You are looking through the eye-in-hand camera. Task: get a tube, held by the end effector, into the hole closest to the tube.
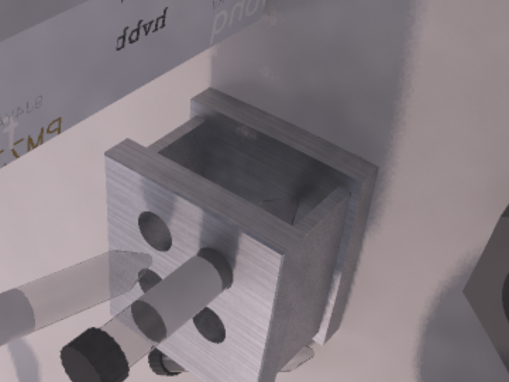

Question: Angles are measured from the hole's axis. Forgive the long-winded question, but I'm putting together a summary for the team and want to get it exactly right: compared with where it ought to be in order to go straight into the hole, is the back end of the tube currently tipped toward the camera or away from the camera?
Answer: Toward

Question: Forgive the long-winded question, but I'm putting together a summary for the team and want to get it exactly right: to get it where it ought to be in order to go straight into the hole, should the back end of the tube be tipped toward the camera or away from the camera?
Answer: Away

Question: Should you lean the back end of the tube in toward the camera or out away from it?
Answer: away

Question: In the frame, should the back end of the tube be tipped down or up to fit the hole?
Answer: down

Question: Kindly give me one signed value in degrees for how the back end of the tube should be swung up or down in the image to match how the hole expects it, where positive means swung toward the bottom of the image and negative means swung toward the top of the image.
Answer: +11°

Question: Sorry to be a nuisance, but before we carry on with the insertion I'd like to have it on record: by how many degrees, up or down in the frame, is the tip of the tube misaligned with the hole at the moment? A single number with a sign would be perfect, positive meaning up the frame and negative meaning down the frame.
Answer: -11°

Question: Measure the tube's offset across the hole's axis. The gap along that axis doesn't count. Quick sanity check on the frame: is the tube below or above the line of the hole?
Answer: Below

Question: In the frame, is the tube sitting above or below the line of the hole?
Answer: Below

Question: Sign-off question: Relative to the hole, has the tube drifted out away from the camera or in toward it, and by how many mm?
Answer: Out away from the camera, 3.0 mm
